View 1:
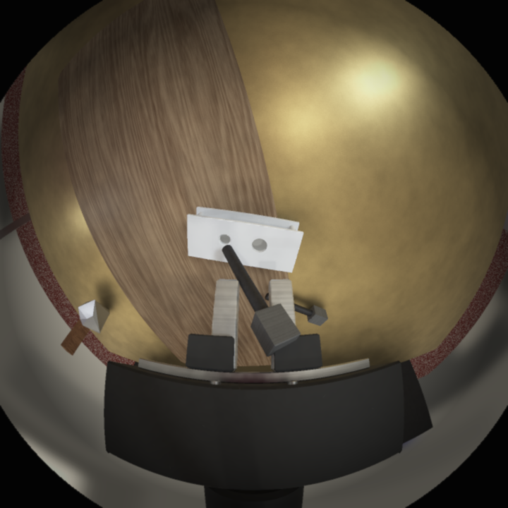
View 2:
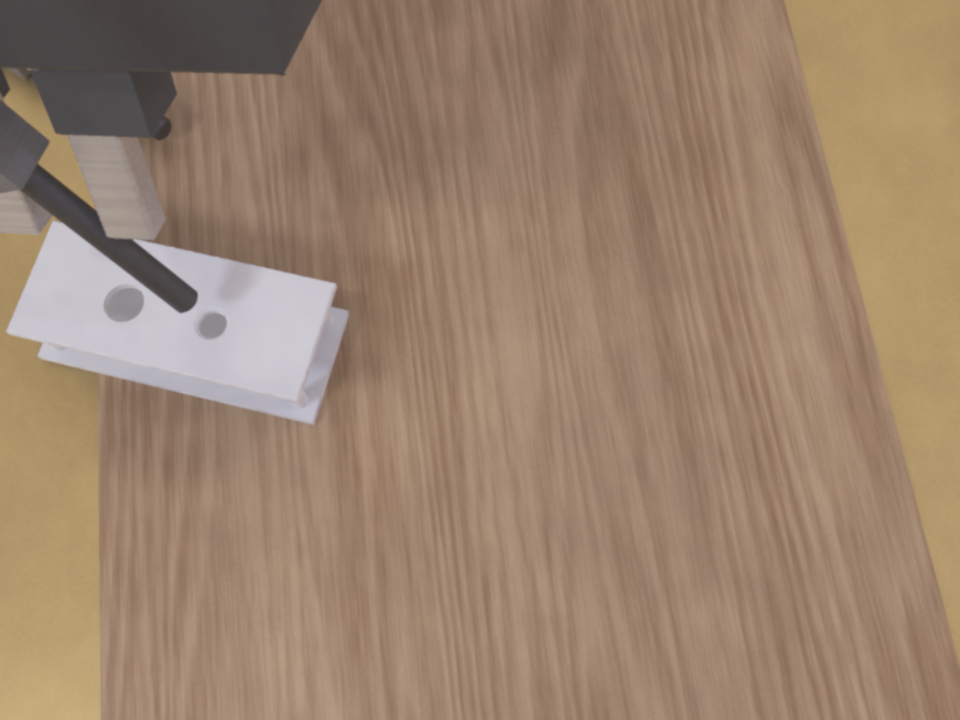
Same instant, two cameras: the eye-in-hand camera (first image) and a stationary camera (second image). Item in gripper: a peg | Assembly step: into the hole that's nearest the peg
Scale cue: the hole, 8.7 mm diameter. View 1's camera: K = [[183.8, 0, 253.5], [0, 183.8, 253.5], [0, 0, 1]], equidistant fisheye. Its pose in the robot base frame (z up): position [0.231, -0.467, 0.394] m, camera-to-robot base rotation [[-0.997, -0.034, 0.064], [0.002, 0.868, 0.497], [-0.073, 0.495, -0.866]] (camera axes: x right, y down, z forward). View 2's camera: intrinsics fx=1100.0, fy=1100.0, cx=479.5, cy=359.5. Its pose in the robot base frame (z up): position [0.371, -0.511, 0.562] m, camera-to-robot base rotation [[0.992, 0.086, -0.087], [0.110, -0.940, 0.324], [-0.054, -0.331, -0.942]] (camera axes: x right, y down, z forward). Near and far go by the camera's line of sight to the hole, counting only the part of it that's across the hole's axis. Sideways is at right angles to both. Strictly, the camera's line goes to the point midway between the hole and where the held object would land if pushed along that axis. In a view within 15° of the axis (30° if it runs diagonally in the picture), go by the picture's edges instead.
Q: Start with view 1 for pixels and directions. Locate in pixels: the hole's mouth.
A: (224, 240)
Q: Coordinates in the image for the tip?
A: (226, 248)
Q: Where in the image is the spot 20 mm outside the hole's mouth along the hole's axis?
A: (218, 252)
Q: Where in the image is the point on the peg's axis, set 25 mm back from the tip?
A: (239, 271)
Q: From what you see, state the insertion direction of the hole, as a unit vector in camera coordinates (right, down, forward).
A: [0.07, -0.50, 0.87]
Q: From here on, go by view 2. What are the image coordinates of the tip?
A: (189, 303)
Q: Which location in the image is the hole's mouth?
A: (211, 323)
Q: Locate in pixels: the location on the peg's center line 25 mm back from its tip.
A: (124, 252)
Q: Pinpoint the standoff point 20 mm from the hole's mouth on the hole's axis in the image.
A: (190, 297)
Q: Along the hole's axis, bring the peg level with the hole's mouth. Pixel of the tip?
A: (200, 316)
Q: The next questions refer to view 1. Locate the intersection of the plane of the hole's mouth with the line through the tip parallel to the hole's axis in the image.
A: (229, 242)
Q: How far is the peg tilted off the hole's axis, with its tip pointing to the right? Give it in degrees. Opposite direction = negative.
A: -32
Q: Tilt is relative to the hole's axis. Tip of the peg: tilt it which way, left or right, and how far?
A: 32° to the right
